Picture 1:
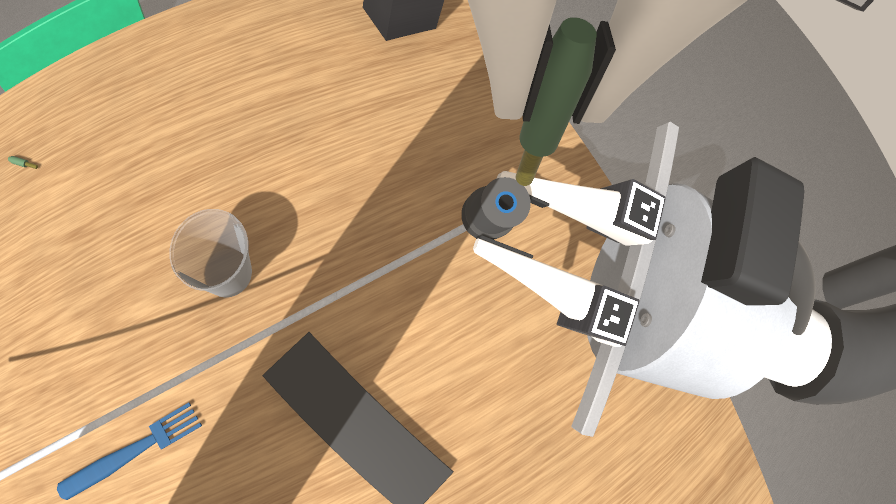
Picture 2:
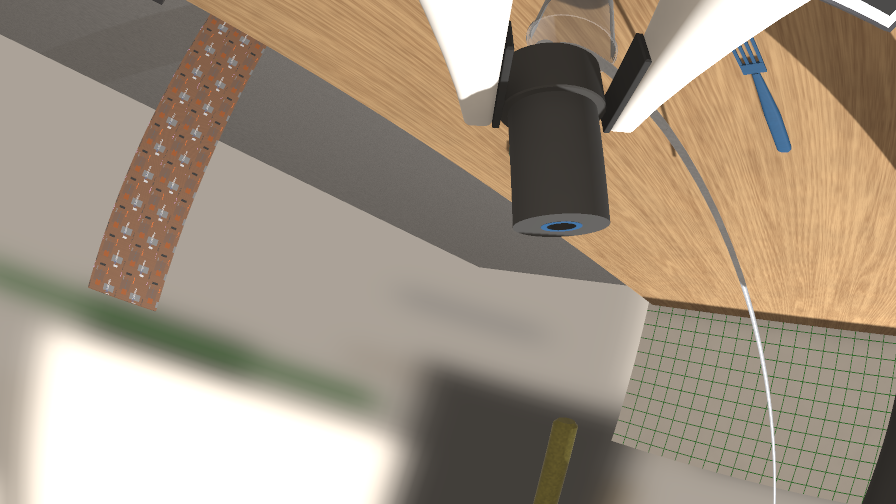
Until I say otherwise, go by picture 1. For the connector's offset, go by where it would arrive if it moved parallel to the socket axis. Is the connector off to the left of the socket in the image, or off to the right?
It's off to the left.

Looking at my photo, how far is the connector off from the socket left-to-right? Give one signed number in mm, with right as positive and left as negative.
-3.6 mm

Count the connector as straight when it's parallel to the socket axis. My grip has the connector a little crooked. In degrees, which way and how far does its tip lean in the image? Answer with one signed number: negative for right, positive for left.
-7°

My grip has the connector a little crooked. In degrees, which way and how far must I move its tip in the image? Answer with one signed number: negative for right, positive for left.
7°

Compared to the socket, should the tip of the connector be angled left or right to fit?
Left.

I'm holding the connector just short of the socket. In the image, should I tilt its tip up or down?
Up

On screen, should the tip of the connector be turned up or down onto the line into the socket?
up

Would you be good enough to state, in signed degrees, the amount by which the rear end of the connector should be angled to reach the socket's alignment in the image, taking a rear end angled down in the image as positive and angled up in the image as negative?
+12°
